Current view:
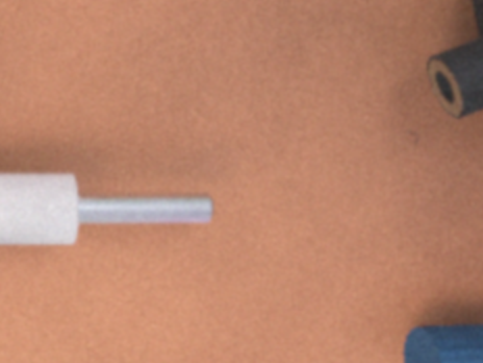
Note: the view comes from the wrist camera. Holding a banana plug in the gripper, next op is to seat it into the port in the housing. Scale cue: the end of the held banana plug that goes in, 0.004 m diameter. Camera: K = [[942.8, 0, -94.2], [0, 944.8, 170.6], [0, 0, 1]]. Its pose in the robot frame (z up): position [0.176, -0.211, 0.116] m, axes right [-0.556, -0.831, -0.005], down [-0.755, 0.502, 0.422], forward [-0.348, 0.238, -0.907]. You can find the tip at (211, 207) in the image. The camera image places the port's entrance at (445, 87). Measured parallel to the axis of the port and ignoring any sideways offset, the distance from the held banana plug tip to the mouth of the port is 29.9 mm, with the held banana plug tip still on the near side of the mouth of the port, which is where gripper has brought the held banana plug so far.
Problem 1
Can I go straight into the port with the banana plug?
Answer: Not yet. Swing the banana plug's rear end 20° down in the image and 13° away from the camera, pivoting on its tip. Move the banana plug 3.8 mm up in the image and 4.4 mm toward the camera. Then push it straight in.
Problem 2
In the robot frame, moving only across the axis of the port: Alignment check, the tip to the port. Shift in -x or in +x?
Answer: +x
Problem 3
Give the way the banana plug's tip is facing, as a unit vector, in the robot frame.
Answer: [-0.55, -0.83, -0.01]
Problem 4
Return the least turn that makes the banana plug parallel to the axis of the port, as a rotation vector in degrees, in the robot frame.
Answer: [0, 0, 24]
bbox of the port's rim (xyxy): [435, 70, 455, 103]
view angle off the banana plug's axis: 72°
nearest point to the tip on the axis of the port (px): (202, 178)
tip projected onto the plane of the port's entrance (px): (445, 120)
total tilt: 24°
